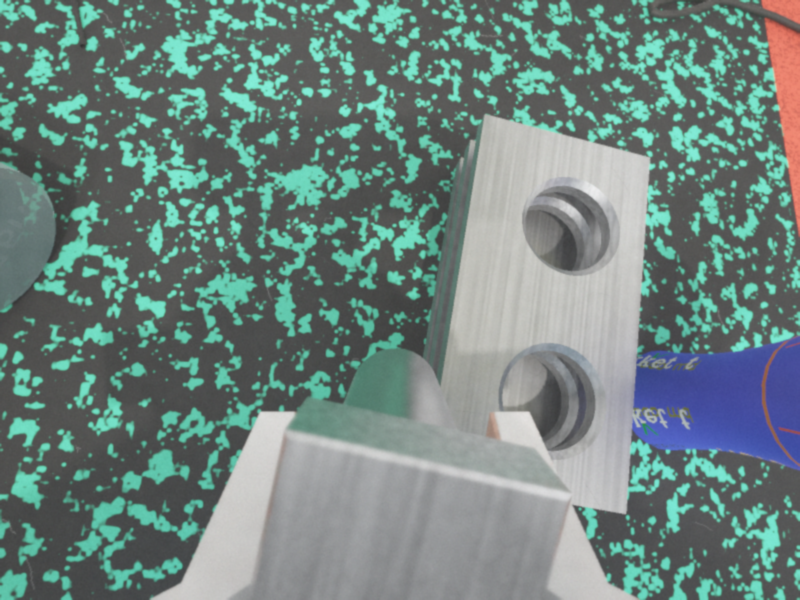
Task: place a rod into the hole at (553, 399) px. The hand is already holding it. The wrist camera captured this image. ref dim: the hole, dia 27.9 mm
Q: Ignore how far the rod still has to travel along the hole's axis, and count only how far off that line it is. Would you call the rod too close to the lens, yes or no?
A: Yes
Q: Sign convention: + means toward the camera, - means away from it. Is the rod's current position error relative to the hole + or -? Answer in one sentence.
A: The error is +.
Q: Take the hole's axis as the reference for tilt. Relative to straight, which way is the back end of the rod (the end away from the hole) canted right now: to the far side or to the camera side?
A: Camera side
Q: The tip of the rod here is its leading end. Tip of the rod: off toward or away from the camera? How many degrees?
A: Away, 7°
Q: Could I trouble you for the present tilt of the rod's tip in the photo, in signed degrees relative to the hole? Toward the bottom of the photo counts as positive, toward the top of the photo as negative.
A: -15°
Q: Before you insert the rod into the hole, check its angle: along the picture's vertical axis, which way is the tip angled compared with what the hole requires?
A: Up
